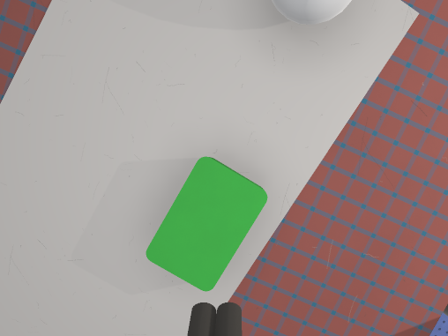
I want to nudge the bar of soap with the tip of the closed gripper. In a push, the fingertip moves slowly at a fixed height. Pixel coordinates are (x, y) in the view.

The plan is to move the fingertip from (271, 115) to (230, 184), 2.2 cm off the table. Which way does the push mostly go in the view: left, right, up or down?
down

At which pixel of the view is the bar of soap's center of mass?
(207, 222)

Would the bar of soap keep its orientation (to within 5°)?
Yes
